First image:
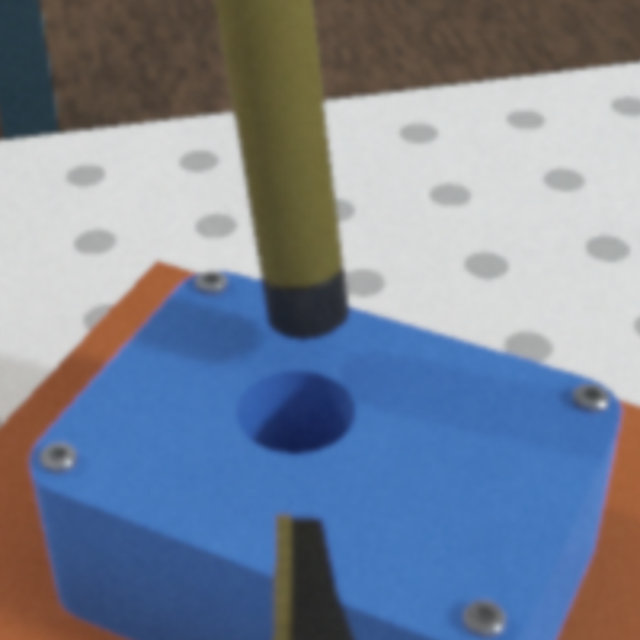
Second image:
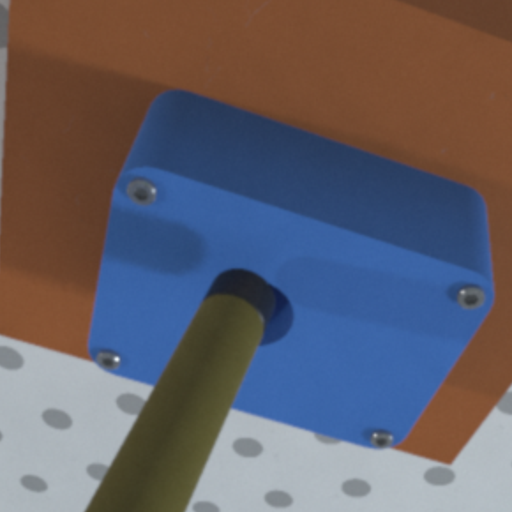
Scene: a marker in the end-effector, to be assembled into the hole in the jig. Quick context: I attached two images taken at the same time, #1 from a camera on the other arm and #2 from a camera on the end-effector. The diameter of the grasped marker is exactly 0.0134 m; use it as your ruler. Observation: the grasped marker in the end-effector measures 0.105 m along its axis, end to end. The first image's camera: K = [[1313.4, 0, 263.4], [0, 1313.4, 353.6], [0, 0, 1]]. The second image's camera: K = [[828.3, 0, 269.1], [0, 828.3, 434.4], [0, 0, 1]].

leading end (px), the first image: (309, 320)
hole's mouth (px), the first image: (295, 410)
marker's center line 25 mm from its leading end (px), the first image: (289, 182)
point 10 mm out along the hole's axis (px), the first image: (294, 364)
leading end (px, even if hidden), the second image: (244, 294)
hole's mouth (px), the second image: (250, 313)
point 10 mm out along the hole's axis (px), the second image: (243, 344)
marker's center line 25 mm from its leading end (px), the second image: (206, 370)
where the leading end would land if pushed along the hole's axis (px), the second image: (250, 268)
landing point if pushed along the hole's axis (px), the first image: (309, 360)
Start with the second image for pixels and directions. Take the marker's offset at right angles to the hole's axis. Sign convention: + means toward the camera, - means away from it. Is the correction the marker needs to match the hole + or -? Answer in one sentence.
The correction is -.
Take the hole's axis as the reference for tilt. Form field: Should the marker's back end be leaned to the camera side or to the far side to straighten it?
The back end should be leaned 4° to the far side.
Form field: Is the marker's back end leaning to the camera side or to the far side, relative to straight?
The back end leans 4° to the camera side.
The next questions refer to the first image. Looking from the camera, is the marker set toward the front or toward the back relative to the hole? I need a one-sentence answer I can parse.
It is set toward the back.
